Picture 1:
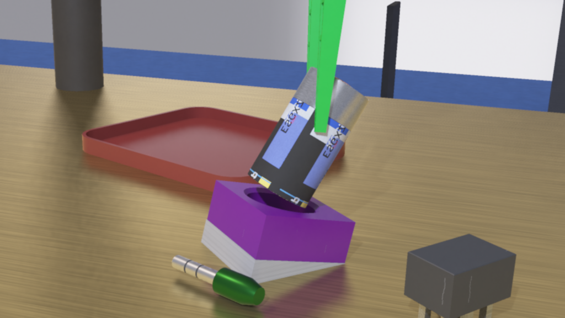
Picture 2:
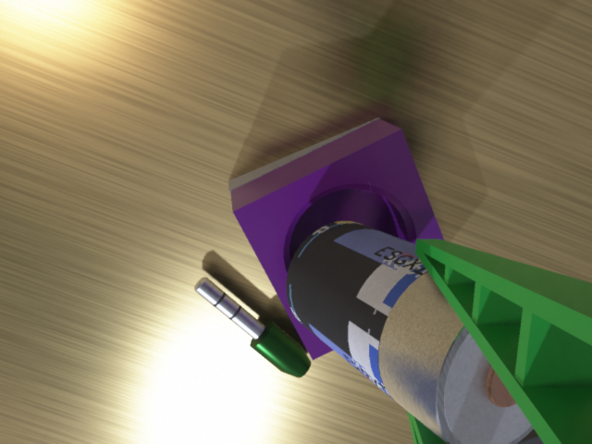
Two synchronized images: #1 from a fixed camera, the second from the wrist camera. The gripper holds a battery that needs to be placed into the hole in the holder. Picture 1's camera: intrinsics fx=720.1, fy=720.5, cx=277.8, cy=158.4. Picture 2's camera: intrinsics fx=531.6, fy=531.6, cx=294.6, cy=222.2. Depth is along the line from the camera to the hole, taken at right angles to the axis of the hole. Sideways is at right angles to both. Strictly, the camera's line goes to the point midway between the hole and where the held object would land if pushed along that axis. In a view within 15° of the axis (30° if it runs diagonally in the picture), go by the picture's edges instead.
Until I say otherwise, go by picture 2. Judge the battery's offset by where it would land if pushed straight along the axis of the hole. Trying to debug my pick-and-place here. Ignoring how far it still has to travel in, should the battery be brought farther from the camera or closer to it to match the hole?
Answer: Closer

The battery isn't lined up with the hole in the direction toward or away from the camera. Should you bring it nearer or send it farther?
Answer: Nearer

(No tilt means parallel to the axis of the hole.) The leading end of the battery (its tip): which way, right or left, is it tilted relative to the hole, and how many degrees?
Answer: Left, 18°

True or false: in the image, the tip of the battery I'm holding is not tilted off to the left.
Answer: False

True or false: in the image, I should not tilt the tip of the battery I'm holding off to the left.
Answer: True

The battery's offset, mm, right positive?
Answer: -7.3 mm

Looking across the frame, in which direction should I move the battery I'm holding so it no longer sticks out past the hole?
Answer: To the right.

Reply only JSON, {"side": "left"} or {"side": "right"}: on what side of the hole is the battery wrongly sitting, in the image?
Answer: {"side": "left"}
